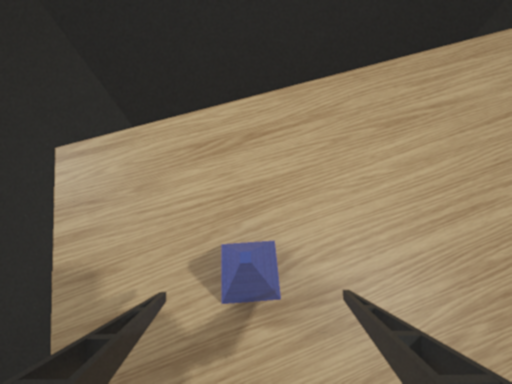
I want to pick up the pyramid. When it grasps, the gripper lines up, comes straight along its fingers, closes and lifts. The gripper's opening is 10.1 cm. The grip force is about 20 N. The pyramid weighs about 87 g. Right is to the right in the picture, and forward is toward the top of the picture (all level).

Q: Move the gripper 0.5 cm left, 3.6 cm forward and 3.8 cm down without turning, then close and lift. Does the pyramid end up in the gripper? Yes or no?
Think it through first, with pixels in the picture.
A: Open fingertips: [185, 246] and [312, 245]
Their height above the table: 4.7 cm
Way in: clear.
The fingers overlap it by 4.3 cm from their tips.
Width at the pads: 2.8 cm
Once gripped, the pads press on it about 15° from head-on.
Weight: about 87 g
Center of mass: [248, 267]
The pads can hold that.
Answer: Yes
